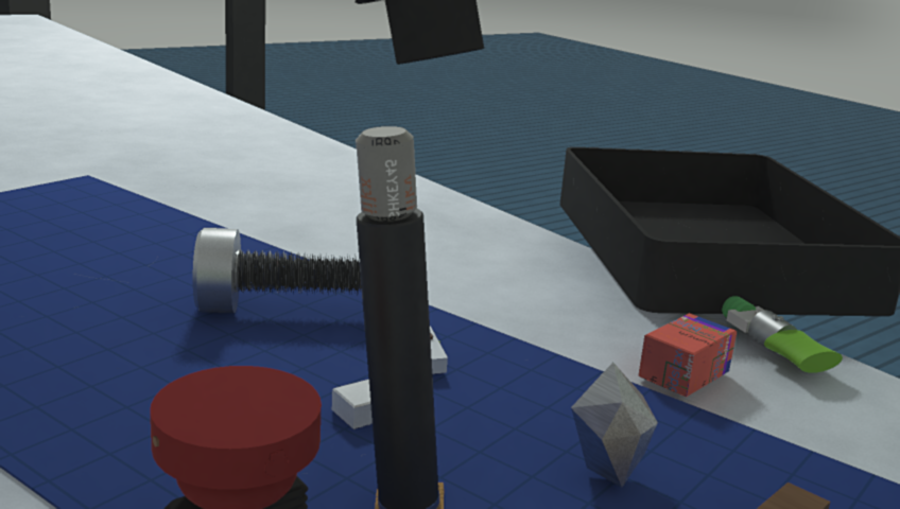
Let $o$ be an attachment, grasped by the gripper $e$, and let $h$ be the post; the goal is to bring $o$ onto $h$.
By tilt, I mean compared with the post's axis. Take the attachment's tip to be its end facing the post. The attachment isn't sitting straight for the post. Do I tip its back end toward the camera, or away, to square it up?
Toward
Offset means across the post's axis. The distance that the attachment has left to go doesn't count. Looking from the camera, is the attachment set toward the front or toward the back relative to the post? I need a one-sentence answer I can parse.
It is set toward the front.
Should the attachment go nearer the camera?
No
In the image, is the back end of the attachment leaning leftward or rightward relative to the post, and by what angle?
Leftward, 7.2°
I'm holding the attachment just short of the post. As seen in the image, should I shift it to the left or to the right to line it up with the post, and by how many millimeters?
To the left, 16.3 mm
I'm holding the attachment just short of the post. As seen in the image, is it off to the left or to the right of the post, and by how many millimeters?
To the right, 16.3 mm
